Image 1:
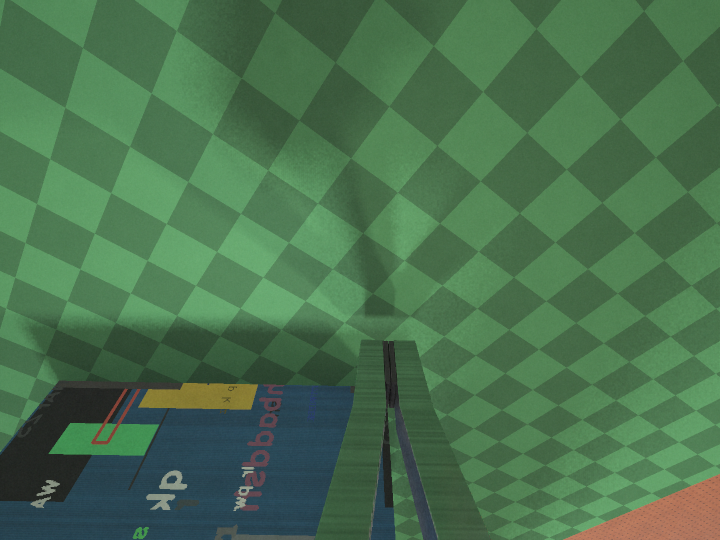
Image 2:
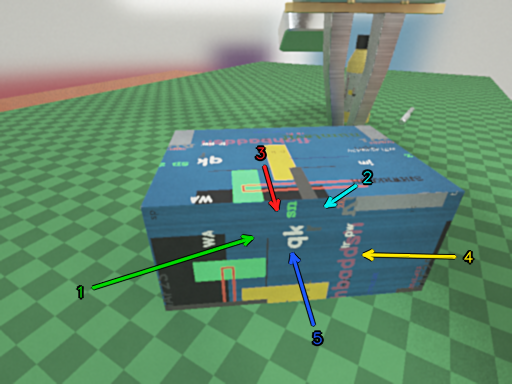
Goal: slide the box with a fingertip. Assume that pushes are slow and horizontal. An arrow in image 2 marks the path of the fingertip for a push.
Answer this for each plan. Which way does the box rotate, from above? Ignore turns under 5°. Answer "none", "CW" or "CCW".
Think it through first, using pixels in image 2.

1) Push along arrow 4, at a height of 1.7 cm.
Center of mass: (285, 202)
Path: (454, 256) to (364, 254)
Looking along the push, its line passes 2.9 cm left of the center of mass.
Pushing on the left turns it clockwise.
Answer: CW
